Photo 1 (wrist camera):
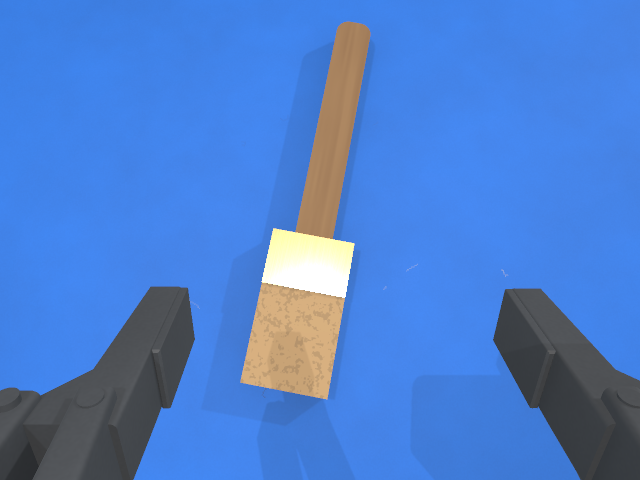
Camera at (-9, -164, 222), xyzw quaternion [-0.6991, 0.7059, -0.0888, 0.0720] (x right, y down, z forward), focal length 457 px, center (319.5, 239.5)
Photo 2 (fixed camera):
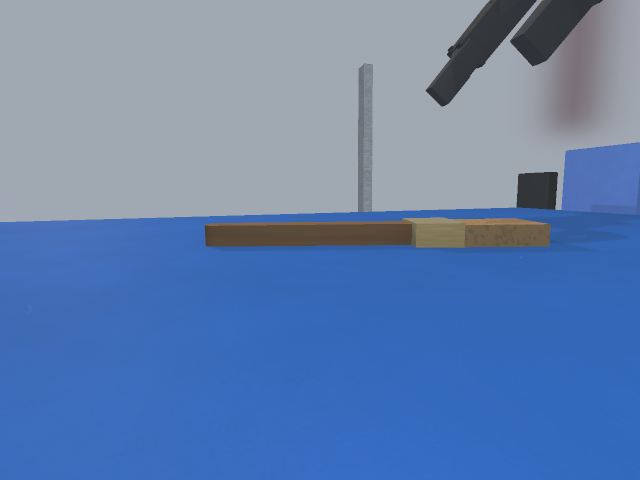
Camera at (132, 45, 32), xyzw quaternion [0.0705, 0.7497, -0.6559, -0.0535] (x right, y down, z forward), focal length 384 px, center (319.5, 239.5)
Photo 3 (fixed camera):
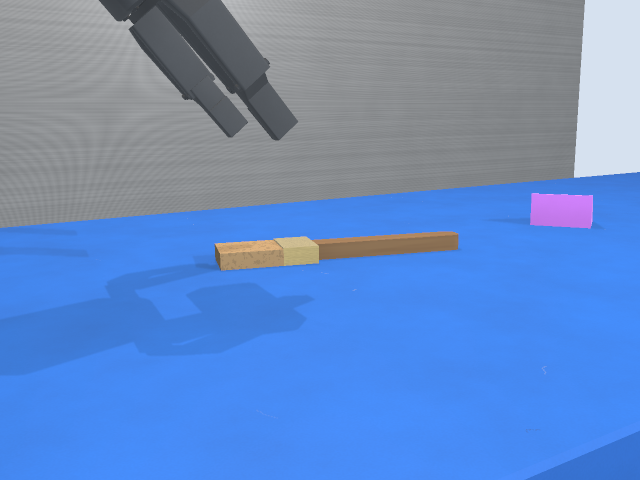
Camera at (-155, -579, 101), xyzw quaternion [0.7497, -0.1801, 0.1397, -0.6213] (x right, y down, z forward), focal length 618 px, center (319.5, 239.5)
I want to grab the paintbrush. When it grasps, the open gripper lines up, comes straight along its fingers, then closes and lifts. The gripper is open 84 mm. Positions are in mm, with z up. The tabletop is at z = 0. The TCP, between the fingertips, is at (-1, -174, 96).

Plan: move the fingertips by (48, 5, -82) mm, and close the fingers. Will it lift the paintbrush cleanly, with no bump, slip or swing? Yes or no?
Yes

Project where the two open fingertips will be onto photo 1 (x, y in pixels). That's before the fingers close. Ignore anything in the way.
(229, 222) and (407, 223)
